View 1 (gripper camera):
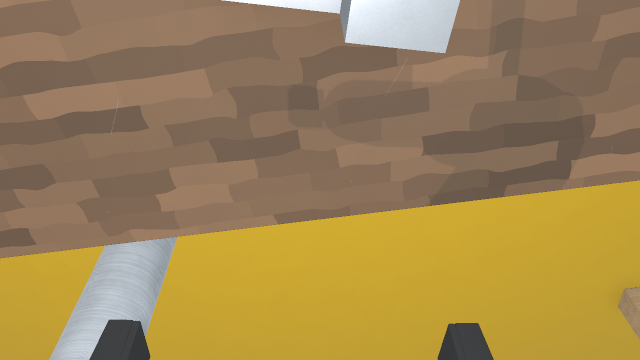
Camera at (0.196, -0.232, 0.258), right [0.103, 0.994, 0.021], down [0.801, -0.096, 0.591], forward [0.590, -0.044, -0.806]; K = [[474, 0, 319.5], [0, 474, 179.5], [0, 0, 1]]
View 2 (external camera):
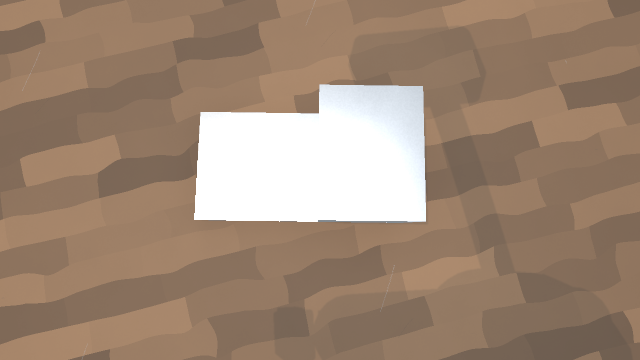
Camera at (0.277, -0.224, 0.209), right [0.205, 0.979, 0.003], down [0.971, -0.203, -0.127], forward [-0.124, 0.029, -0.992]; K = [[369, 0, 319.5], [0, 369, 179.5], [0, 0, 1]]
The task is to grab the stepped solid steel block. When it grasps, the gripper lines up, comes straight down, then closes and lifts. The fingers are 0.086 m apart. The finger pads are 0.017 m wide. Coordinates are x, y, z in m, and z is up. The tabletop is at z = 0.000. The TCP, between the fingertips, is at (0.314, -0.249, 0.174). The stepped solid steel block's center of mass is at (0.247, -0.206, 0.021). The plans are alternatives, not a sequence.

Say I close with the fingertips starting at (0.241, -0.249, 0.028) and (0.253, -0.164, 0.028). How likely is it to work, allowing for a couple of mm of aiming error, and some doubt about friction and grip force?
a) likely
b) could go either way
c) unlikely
a

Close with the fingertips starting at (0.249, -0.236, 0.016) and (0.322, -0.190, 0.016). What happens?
It slips out as the fingers close.

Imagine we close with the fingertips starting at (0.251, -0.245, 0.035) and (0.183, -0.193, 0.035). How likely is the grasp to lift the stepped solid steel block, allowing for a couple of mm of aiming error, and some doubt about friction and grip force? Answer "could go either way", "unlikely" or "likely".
unlikely

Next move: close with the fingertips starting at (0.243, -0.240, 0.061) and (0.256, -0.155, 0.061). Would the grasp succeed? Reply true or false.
false

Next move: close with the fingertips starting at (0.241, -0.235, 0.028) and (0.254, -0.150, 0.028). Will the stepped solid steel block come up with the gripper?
Yes

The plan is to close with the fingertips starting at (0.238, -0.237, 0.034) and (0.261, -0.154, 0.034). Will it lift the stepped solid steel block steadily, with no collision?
Yes.
